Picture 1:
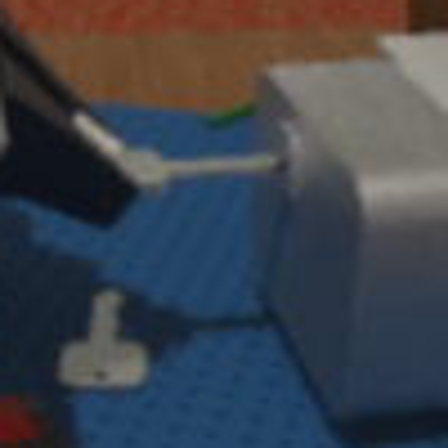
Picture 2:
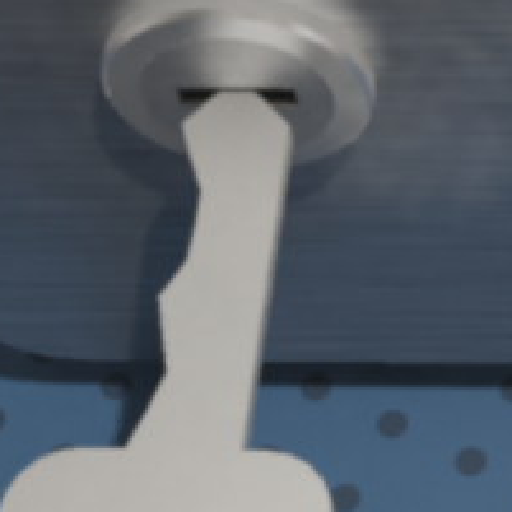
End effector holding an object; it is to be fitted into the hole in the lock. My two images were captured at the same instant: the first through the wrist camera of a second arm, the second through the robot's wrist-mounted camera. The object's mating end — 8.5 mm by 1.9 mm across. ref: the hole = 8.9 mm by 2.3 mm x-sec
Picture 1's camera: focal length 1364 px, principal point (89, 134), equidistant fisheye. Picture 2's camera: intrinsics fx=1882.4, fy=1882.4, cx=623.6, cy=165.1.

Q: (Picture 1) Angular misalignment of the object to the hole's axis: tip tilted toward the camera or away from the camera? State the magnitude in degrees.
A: 0.6 degrees toward
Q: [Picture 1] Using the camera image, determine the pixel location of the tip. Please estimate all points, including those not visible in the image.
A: (280, 161)
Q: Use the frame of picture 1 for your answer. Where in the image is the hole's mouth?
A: (281, 161)
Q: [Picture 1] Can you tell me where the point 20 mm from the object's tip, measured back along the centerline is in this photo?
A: (201, 167)
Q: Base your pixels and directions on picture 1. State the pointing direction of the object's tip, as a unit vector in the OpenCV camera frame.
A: [0.99, -0.07, 0.12]
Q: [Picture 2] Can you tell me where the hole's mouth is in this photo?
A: (237, 96)
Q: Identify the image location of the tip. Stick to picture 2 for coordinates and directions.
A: (239, 98)
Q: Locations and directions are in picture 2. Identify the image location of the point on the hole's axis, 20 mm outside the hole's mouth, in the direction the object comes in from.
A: (201, 331)
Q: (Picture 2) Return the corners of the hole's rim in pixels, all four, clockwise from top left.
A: (175, 87), (294, 88), (299, 106), (181, 105)
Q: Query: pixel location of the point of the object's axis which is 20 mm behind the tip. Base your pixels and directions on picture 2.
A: (200, 333)
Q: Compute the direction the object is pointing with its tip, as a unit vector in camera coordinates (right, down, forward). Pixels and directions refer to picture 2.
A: [0.02, -0.83, 0.56]
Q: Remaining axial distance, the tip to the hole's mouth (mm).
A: 0.2 mm
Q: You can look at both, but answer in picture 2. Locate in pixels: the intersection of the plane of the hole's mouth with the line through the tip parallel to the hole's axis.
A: (239, 97)
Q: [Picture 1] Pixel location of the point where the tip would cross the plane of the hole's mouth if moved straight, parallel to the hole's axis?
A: (281, 161)
